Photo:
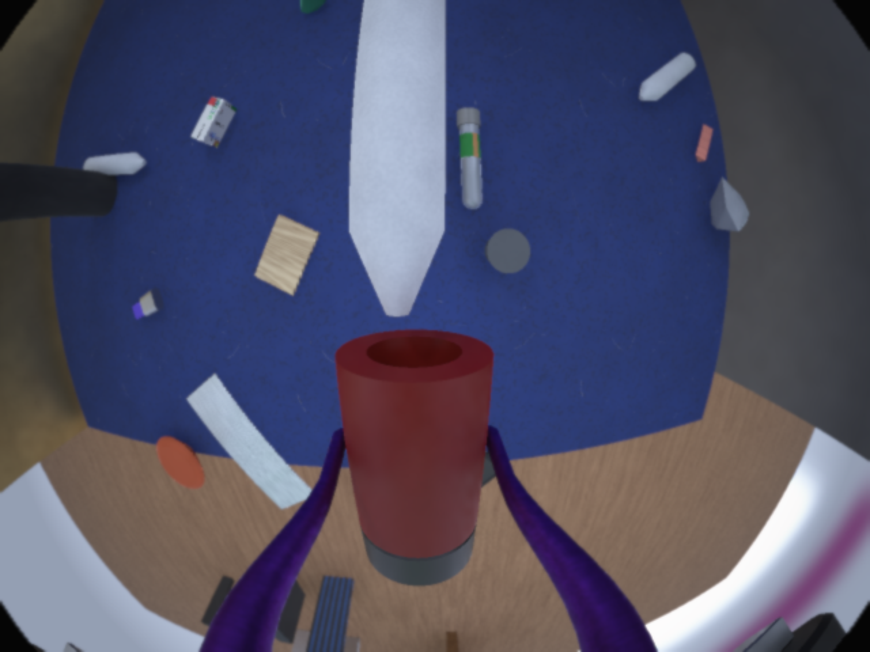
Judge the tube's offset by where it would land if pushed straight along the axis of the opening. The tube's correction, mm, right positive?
3.5 mm
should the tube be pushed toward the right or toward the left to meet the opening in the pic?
toward the right
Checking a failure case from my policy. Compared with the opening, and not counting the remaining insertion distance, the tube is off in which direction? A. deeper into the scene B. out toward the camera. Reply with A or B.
A
